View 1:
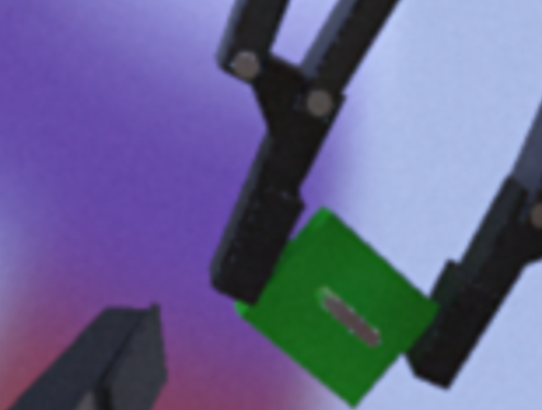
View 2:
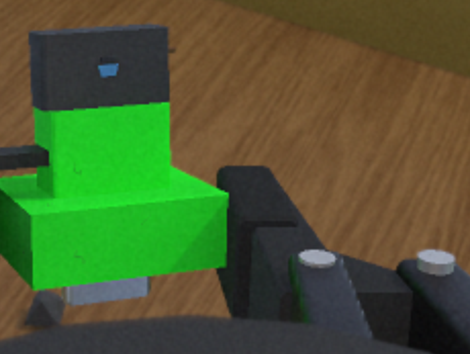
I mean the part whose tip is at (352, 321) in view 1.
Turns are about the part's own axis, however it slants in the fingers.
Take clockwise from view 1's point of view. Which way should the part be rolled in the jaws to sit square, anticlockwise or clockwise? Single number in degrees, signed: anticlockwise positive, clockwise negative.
16.3
